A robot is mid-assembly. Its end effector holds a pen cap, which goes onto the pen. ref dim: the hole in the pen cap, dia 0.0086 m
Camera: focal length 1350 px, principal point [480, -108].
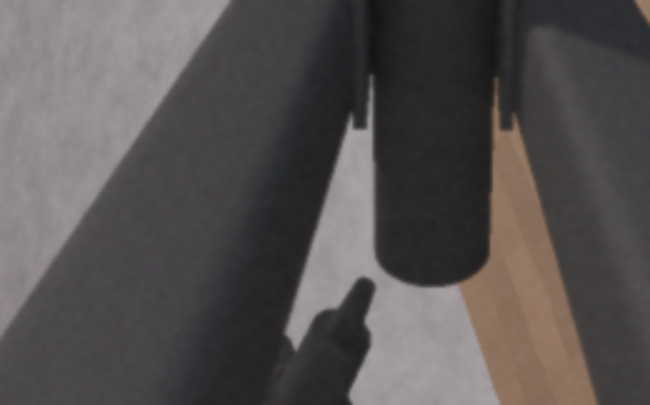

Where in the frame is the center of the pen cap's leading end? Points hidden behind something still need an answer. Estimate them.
[432, 251]
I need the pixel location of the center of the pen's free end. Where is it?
[366, 285]
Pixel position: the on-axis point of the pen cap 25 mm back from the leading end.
[434, 16]
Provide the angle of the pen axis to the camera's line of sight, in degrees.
48°
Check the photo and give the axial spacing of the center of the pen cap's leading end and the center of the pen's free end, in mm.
10.0 mm
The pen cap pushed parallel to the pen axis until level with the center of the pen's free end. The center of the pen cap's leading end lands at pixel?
[394, 323]
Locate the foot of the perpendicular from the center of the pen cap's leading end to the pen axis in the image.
[402, 213]
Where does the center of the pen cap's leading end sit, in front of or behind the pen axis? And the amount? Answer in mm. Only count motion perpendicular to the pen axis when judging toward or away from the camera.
in front, 2.8 mm
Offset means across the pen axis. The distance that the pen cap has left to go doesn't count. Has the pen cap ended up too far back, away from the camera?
No
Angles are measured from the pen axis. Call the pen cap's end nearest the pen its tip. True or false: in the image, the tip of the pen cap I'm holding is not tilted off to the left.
True
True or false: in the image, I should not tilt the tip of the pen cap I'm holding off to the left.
False
